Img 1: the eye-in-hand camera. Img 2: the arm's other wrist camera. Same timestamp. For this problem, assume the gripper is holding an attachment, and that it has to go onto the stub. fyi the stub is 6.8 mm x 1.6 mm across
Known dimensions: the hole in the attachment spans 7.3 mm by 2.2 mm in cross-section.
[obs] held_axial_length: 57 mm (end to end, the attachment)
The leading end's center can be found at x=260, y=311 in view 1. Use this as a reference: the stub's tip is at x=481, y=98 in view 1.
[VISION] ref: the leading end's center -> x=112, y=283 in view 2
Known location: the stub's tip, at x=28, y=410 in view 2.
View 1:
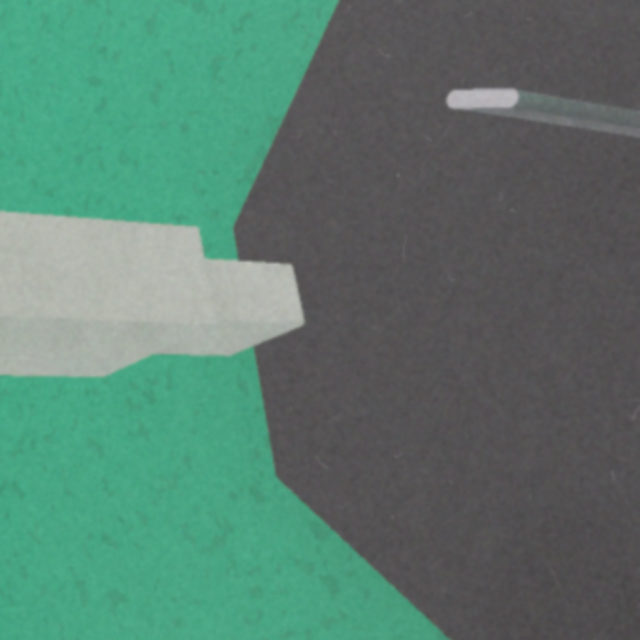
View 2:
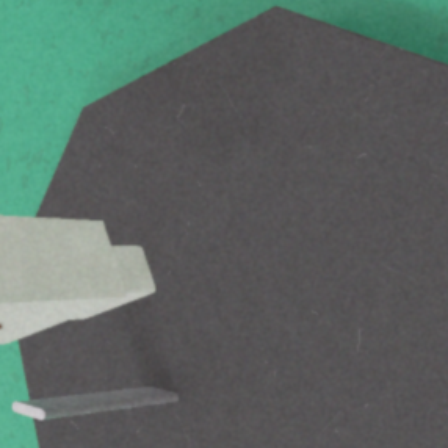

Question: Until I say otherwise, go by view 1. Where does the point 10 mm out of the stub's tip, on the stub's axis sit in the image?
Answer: x=410, y=86
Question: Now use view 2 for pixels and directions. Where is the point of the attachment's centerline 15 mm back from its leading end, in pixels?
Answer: x=50, y=285
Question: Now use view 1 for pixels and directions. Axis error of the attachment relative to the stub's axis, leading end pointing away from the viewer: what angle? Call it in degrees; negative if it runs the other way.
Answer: -6
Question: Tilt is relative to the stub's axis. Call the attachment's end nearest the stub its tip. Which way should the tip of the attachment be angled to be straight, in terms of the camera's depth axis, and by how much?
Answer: Away from the camera, 6°
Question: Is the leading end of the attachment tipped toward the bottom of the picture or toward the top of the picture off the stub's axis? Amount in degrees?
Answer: 0°
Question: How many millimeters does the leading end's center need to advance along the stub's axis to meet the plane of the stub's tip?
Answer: 5.6 mm
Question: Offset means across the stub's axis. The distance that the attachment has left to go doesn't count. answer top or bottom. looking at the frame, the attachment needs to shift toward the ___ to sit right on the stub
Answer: top
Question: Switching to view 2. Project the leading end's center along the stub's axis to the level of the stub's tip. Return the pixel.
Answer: x=136, y=283
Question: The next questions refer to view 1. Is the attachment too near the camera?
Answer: No
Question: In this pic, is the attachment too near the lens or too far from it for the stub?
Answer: Too far
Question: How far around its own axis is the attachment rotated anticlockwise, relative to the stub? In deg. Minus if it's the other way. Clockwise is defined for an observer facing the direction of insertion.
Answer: 27
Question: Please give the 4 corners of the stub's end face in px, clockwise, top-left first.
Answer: x=449, y=90, x=519, y=88, x=515, y=107, x=446, y=107
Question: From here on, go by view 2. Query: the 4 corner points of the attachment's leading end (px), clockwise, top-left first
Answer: x=70, y=275, x=142, y=245, x=157, y=291, x=84, y=319
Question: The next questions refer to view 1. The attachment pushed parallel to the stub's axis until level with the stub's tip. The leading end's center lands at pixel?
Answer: x=297, y=312
